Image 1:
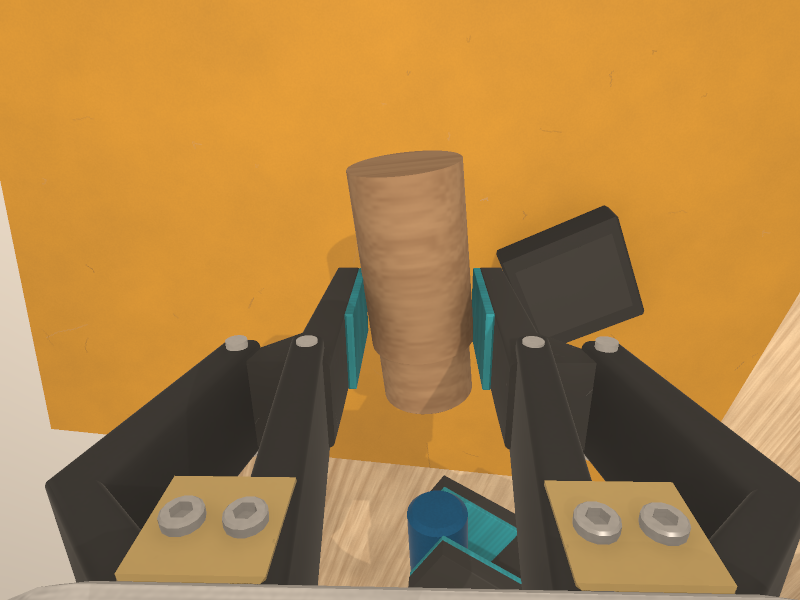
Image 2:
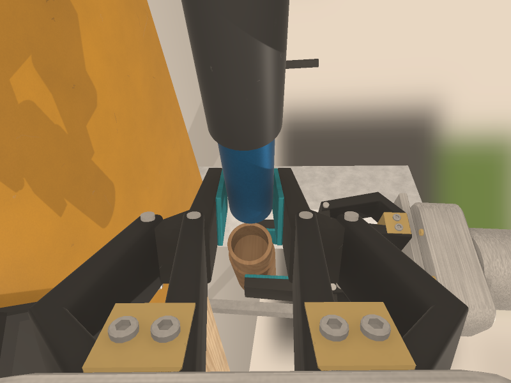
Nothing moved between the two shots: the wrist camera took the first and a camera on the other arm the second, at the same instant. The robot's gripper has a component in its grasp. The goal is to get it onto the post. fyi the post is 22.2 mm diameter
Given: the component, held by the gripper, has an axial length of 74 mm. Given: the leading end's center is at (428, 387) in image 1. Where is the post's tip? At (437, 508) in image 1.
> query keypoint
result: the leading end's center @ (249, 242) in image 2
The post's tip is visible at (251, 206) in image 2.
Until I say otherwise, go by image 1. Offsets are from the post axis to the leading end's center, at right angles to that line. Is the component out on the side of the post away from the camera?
Yes

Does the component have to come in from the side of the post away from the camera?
Yes

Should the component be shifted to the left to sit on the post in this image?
No

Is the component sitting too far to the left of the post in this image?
Yes

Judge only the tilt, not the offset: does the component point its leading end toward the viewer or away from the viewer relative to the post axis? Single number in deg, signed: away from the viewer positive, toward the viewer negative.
2
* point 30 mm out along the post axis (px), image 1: (434, 441)
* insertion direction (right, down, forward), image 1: [0.05, 0.92, 0.40]
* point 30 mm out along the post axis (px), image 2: (253, 231)
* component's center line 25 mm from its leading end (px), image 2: (252, 255)
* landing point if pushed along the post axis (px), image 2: (245, 203)
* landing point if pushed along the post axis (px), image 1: (432, 502)

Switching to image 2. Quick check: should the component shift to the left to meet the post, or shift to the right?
It should shift to the right.

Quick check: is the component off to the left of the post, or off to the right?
It's off to the left.

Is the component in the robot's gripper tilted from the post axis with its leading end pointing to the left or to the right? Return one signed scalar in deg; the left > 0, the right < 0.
2

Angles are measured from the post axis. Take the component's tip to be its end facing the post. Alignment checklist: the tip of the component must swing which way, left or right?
right
